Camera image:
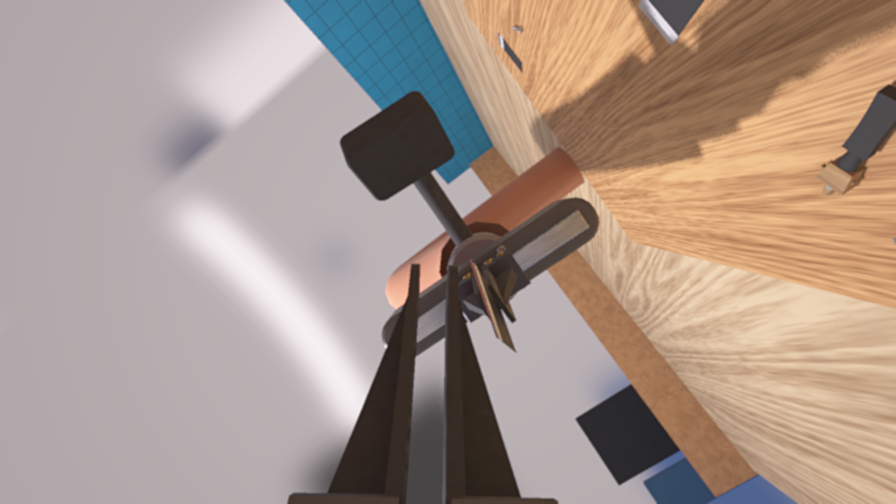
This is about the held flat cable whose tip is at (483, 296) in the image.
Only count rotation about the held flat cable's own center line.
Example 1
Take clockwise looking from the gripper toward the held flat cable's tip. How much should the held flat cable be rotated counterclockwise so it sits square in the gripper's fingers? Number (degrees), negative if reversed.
-13.1
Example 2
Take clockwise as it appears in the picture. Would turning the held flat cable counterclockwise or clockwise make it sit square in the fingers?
counterclockwise
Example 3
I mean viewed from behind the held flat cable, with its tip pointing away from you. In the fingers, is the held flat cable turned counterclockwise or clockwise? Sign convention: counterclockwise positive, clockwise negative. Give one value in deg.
13.1
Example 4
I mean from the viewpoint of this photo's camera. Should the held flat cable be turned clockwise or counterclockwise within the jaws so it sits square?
counterclockwise
